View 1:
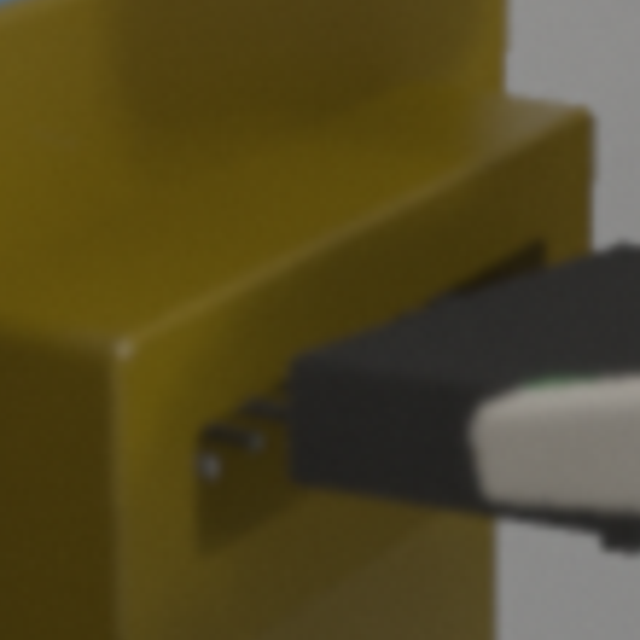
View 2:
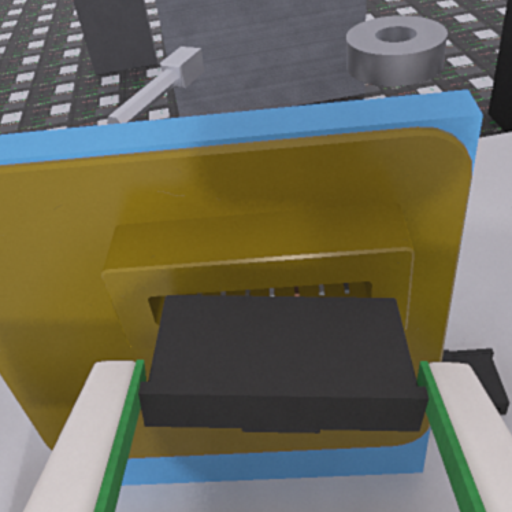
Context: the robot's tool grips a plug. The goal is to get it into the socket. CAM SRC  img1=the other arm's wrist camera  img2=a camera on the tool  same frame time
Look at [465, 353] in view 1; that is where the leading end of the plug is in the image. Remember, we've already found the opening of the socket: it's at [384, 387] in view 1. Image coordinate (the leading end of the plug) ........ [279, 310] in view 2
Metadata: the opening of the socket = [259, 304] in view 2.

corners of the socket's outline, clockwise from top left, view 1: [194, 430], [546, 233], [544, 351], [196, 565]
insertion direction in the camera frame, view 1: [-0.82, -0.17, 0.54]
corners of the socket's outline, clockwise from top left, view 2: [146, 296], [372, 280], [371, 311], [156, 325]
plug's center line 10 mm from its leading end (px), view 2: [280, 357]
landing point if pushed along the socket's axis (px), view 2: [279, 296]
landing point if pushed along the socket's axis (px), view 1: [416, 344]
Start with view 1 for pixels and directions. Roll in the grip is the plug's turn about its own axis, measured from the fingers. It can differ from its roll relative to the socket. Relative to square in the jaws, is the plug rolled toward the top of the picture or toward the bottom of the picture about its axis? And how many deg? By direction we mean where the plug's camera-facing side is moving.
0°
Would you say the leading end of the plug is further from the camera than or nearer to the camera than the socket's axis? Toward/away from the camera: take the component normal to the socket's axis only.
further
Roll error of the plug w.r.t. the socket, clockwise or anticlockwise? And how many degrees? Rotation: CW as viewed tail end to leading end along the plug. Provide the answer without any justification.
6° clockwise
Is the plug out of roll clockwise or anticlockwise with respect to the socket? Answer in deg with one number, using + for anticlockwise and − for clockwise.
-6
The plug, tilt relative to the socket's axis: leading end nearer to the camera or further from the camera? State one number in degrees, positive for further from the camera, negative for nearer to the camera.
2
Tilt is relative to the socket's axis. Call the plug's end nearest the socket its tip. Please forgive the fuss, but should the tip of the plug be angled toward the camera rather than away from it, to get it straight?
Yes
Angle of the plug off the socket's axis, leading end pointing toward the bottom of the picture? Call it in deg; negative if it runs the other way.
3
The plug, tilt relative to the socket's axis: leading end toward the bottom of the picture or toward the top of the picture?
down
